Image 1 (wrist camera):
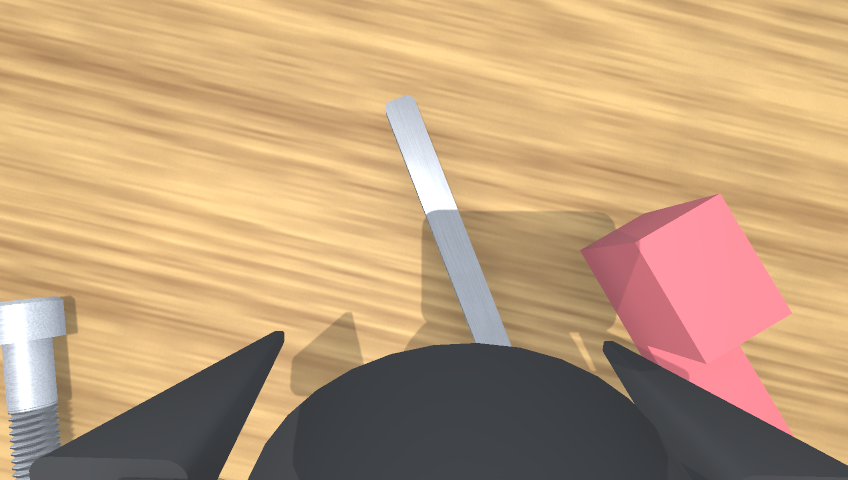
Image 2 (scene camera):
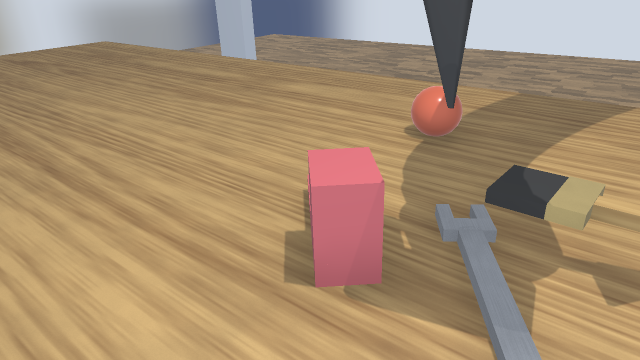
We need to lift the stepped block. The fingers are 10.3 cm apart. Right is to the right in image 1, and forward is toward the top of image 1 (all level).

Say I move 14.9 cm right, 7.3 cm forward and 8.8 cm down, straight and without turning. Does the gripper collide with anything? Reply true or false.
true
